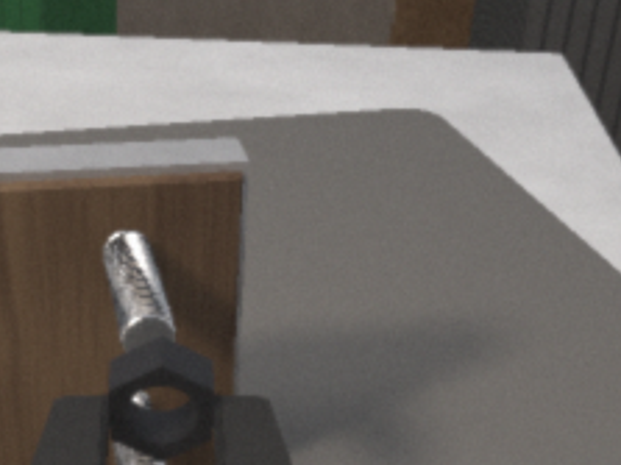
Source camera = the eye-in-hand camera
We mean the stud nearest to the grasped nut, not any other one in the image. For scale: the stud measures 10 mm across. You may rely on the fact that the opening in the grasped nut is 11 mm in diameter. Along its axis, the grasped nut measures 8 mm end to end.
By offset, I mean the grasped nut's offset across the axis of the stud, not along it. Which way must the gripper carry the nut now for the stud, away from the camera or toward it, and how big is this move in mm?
Away from the camera, 4.7 mm.
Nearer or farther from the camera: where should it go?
farther
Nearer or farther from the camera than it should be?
nearer
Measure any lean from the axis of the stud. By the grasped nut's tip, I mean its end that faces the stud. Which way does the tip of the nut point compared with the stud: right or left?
Right
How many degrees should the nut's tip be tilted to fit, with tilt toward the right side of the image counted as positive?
-8°
